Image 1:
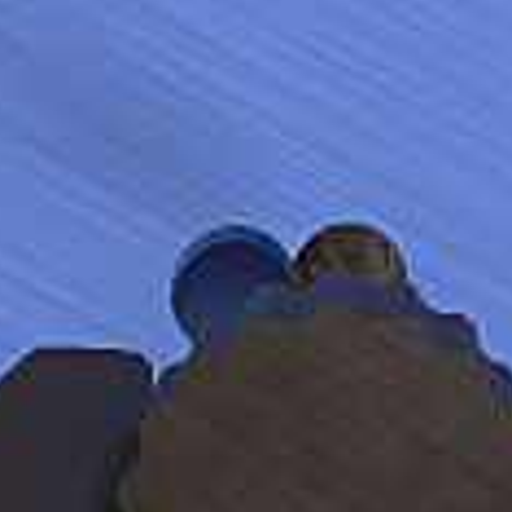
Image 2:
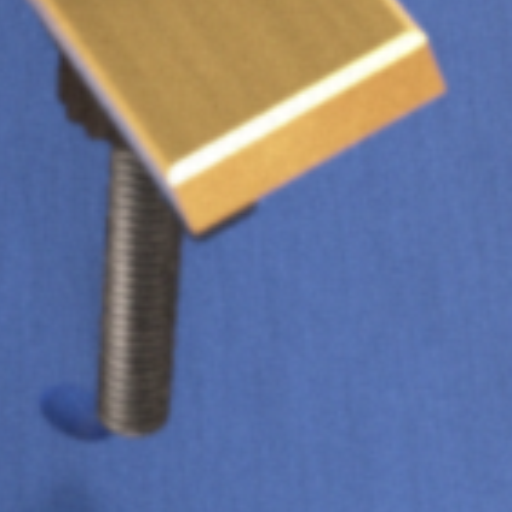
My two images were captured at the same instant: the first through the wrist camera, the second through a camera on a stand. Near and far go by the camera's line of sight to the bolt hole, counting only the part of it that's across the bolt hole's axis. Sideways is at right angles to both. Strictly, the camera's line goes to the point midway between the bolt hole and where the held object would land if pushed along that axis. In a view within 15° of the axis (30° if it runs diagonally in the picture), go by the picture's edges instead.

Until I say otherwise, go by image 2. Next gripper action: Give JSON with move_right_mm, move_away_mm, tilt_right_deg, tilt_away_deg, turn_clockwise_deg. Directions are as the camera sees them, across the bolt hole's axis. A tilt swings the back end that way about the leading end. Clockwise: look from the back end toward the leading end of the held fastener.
{"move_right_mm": -4.0, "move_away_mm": 4.0, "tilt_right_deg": 14, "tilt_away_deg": 10, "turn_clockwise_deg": 0}
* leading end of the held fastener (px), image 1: [349, 280]
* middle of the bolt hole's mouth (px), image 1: [234, 291]
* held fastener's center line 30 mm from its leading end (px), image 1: [339, 441]
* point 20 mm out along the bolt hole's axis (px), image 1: [237, 242]
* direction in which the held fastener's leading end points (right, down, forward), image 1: [0.00, 0.05, 1.00]
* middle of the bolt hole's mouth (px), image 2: [78, 412]
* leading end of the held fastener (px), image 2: [133, 413]
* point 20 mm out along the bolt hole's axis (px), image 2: [160, 233]
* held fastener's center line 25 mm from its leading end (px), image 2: [147, 188]
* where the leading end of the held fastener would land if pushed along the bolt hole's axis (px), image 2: [110, 461]
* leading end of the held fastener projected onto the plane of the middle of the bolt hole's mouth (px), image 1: [343, 292]
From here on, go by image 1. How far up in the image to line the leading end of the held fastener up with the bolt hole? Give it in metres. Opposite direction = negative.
0.0000
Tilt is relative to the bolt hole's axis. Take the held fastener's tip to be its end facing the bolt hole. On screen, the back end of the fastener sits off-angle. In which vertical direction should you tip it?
Up
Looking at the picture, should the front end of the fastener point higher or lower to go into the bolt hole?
lower
